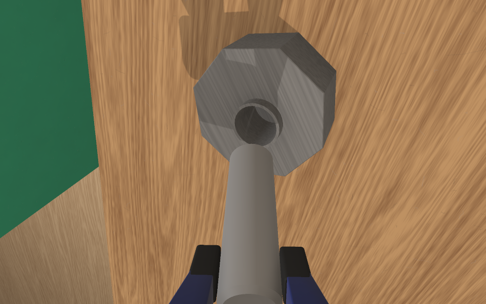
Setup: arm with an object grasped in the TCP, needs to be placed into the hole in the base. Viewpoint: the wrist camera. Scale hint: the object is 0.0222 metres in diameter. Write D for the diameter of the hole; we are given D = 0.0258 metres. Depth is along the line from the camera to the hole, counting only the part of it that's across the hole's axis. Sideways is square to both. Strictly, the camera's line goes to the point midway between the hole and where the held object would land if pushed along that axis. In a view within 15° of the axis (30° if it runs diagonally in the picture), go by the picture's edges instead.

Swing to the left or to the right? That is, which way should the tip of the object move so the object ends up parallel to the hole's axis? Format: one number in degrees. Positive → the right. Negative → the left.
21
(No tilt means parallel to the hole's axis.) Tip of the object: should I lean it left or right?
Right.
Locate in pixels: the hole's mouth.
(255, 126)
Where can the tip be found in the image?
(251, 158)
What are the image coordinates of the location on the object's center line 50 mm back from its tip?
(250, 236)
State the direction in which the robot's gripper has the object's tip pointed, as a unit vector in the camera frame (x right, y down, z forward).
[0.03, -0.60, 0.80]
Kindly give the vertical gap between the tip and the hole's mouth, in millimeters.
26.2 mm
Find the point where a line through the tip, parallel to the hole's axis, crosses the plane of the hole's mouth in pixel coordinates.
(267, 136)
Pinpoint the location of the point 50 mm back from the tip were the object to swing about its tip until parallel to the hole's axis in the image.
(206, 221)
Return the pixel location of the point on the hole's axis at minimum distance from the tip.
(237, 148)
